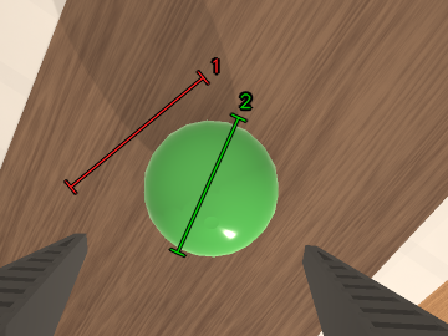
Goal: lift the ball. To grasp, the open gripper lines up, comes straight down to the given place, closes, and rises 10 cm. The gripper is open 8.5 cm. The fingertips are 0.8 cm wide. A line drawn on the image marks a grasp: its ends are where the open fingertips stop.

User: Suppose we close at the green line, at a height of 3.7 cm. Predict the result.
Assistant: It's held firmly, and lifts cleanly.
